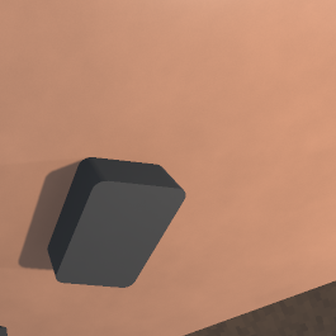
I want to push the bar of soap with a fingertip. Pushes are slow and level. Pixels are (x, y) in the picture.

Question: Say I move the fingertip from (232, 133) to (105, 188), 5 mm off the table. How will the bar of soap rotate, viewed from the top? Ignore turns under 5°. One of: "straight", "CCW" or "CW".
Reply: CCW
